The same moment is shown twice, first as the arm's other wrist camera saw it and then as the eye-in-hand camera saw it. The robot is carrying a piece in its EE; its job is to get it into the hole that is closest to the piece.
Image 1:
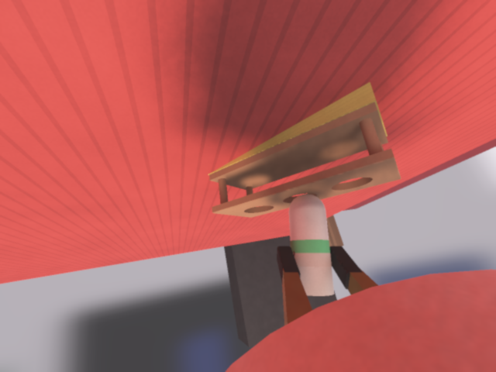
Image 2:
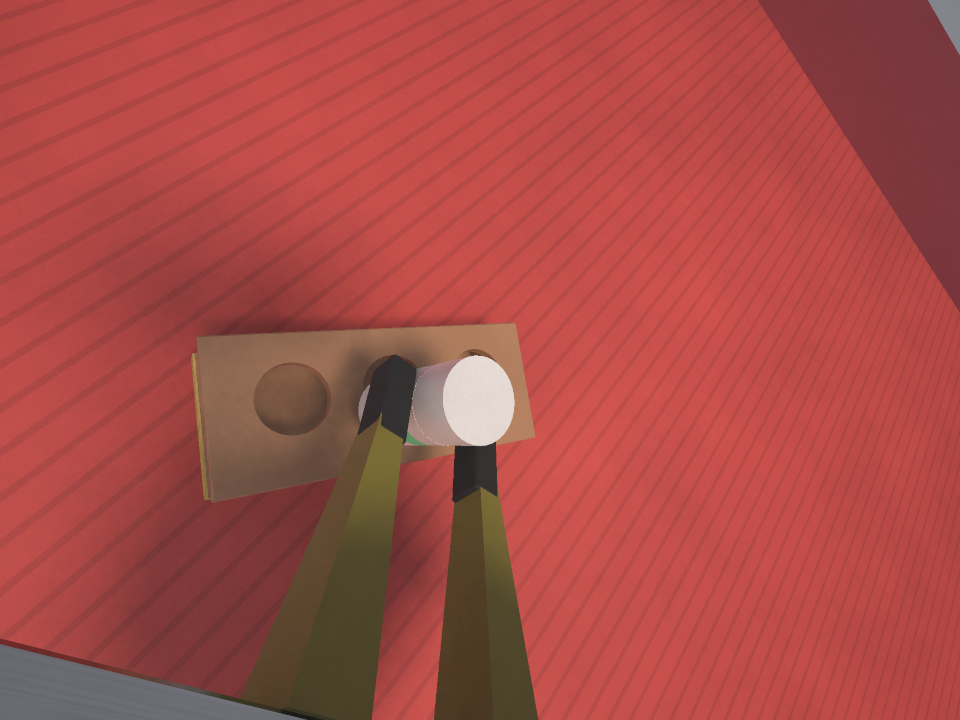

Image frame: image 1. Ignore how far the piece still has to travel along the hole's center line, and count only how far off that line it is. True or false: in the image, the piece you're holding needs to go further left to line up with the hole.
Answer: True
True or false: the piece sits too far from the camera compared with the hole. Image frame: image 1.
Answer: False
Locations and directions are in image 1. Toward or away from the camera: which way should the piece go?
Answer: Away from the camera
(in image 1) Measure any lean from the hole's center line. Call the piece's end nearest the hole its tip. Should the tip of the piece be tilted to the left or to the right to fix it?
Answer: The tip should be tilted to the left.
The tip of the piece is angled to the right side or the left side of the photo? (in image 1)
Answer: It is angled to the right side.
